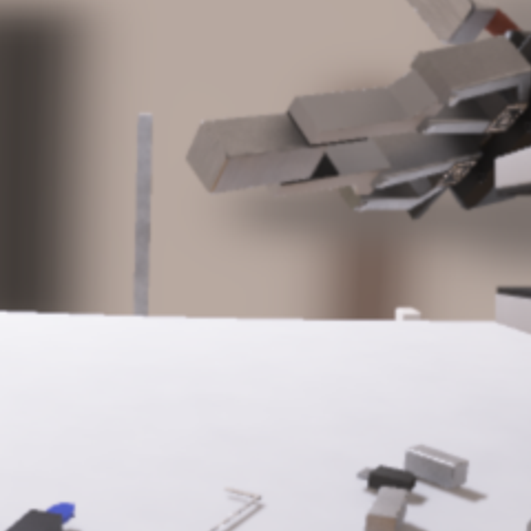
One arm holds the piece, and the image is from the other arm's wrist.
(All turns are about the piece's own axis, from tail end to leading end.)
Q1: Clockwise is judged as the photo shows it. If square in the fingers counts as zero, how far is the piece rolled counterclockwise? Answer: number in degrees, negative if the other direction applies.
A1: +6.4
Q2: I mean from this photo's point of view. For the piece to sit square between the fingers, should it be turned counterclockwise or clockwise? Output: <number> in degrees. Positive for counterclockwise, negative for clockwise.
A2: -6.4
